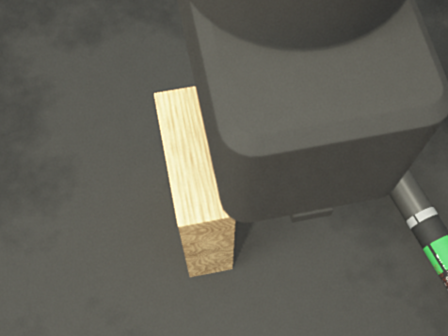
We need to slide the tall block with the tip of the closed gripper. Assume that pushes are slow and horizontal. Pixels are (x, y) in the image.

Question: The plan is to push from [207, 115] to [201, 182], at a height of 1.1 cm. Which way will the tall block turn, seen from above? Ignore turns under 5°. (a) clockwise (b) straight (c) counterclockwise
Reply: b
